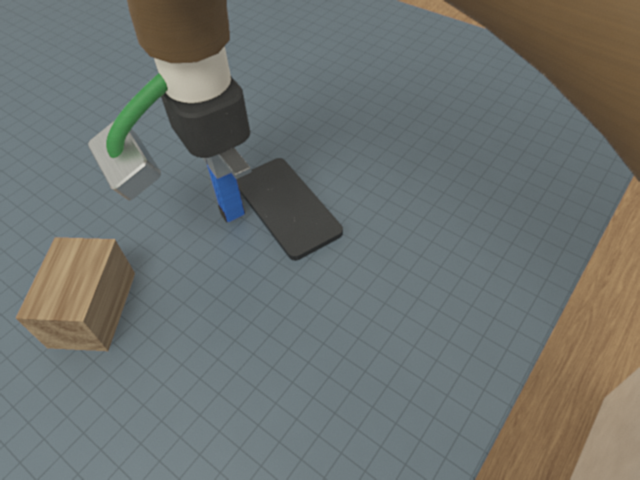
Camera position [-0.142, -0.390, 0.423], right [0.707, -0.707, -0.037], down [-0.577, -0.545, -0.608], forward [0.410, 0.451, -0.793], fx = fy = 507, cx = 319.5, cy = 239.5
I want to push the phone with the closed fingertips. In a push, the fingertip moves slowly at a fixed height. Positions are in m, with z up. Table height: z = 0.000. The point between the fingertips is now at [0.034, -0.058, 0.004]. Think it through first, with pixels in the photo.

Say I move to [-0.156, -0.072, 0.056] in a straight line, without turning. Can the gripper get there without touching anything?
Path of the gripper's tip: [232, 213] to [57, 307]
Height above the table: 0.004 m to 0.056 m
After 0.129 m, a finger hits the block at [115, 269].
Answer: No.
